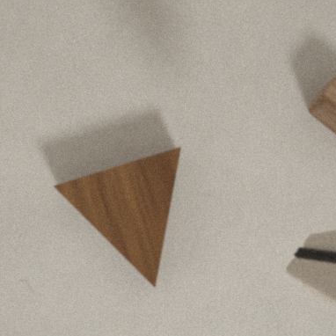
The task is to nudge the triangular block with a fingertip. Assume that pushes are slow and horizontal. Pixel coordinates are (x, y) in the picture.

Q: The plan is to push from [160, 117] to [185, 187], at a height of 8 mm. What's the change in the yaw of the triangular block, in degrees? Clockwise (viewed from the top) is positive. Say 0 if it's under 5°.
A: 37

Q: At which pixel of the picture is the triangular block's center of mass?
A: [130, 206]

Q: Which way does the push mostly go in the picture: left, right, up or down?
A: down
